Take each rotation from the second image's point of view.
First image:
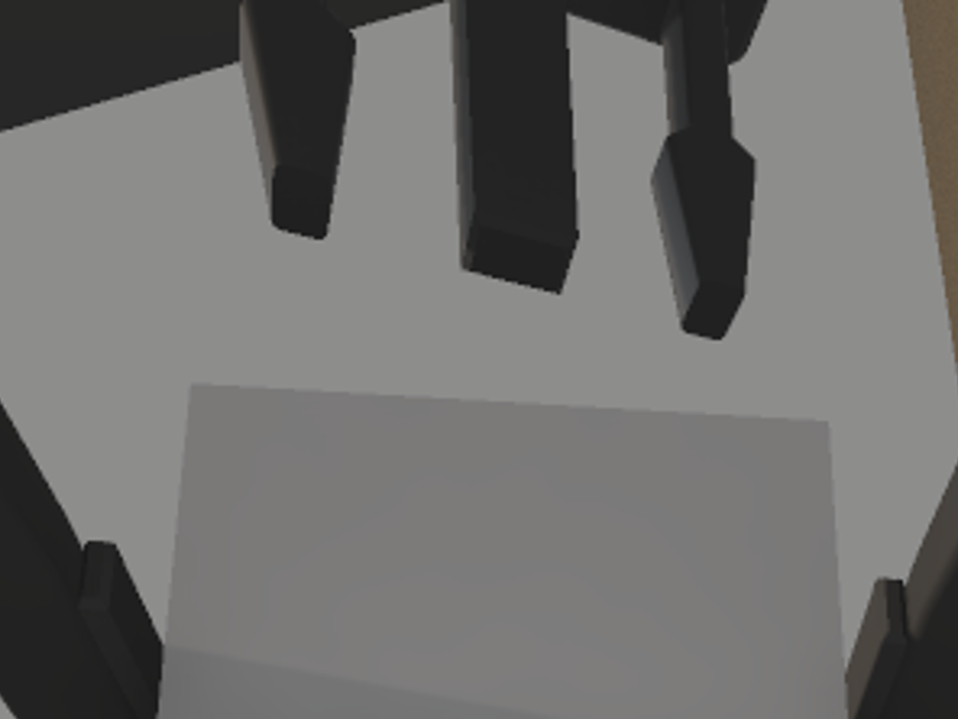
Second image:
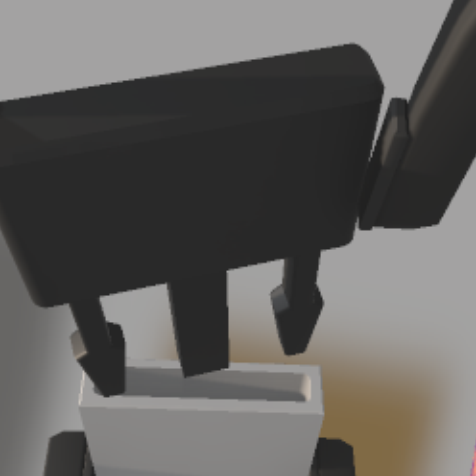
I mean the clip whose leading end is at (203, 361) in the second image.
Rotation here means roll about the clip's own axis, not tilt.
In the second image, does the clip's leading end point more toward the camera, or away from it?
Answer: Away
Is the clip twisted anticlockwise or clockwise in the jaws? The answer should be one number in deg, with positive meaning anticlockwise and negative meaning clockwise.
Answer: 15
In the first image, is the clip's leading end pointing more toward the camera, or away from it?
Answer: Toward
